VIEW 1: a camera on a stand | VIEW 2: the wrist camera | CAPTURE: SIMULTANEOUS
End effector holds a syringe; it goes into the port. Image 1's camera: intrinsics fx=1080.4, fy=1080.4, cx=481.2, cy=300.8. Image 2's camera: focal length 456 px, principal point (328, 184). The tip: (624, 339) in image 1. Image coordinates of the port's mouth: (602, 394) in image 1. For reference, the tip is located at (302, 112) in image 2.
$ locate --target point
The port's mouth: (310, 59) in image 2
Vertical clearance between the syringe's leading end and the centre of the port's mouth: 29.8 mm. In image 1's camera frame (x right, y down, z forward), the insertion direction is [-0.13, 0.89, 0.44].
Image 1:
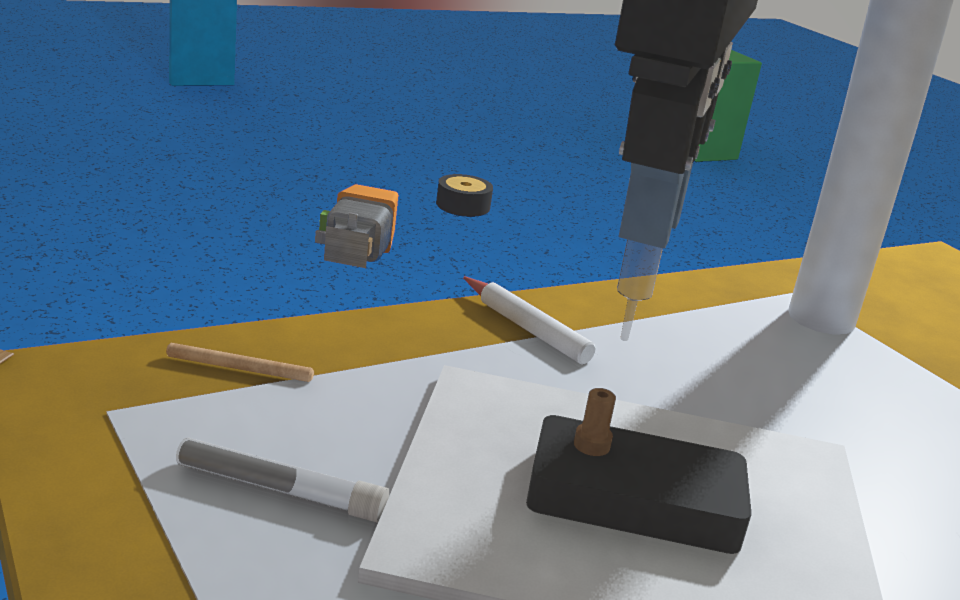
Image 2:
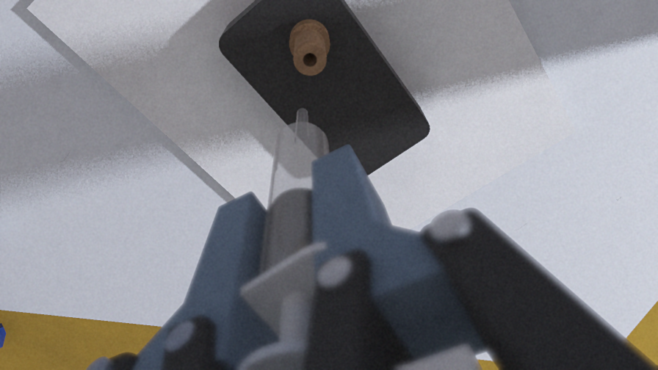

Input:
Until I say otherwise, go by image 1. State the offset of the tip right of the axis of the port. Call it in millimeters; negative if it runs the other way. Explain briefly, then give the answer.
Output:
Tip at (624, 339), port at (602, 394)
Gap along the axis ≈ 29.8 mm
Pushed straight in, it lands at (610, 403)
Its miss has a component of 9.3 px right
Scale that way ≈ 2.48 px/mm
Offset = 9.3 / 2.48 = 3.8 mm
=> 3.8
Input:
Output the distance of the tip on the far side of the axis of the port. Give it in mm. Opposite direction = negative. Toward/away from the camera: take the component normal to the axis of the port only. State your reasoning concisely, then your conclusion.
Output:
Image 1: tip at (624, 339), port at (602, 394)
Image 2: tip at (302, 112), port at (310, 59)
Let g be the gap along the axis, d the offset away from image 1's camera, and s the offset to the right in image 1
s ≈ 3.8 mm
In image 1 it looks 23.0 mm out along the axis: 0.87 g + 0.5 d = 23.0
In image 2 it looks -2.6 mm across the axis (right is positive): 0.82 d + 0.58 s = -2.6
Solving: g = 29.8 mm, d = -5.9 mm
=> -5.9
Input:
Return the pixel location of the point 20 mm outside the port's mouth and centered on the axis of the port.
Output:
(611, 352)
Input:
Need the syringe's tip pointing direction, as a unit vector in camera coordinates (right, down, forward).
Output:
[-0.13, 0.89, 0.44]
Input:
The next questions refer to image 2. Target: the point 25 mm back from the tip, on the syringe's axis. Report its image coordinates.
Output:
(301, 154)
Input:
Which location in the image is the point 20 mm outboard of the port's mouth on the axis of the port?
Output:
(310, 80)
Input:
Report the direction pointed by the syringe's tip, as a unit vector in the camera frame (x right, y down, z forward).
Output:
[-0.04, -0.54, 0.84]
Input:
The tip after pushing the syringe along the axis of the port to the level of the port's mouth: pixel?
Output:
(303, 78)
